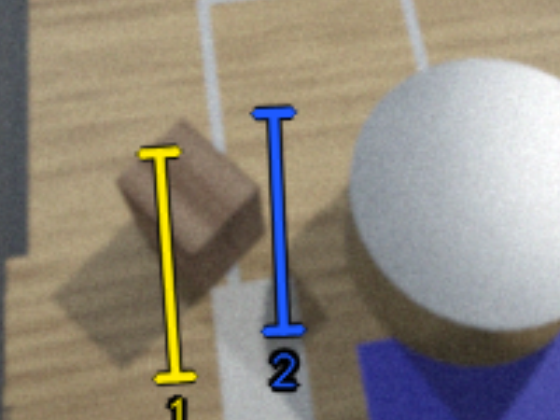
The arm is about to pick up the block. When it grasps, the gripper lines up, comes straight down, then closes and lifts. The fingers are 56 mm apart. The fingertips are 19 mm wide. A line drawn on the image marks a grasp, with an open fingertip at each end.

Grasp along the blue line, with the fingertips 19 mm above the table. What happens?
It slips out as the fingers close.
